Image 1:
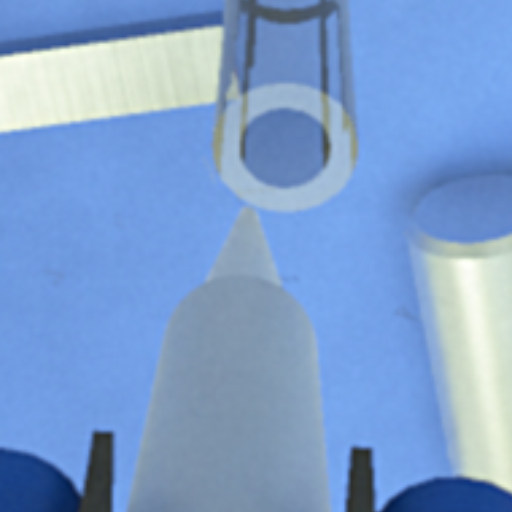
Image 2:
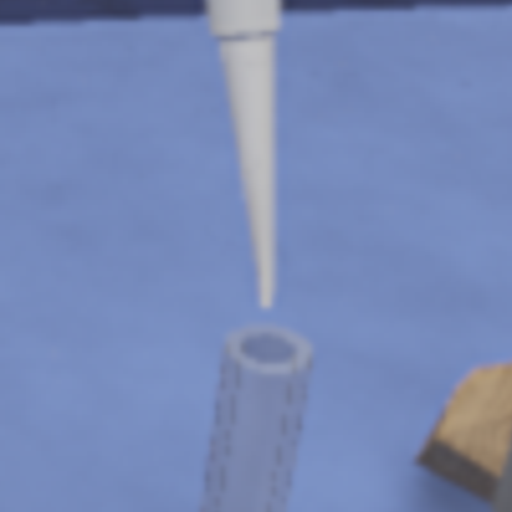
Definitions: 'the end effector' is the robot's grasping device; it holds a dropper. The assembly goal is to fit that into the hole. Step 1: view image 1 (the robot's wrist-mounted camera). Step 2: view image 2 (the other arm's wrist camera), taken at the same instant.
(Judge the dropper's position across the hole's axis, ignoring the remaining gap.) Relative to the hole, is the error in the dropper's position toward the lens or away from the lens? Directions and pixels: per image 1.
Away from the lens

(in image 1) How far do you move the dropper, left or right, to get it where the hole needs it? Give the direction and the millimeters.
3.3 mm right

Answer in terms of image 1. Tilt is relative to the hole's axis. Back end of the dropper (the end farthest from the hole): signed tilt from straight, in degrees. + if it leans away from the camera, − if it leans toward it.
-18°

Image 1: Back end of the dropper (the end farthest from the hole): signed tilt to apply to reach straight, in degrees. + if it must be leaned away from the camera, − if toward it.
18°

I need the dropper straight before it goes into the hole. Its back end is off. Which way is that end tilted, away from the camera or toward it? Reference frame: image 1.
Toward the camera.
